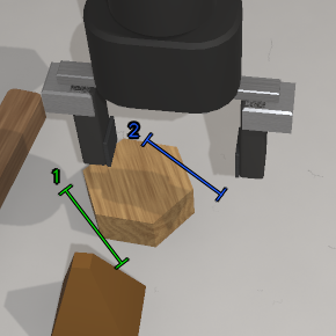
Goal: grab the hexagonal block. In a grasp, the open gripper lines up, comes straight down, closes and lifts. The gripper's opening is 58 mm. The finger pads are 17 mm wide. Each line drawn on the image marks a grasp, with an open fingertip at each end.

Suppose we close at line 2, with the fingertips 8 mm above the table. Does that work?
No.
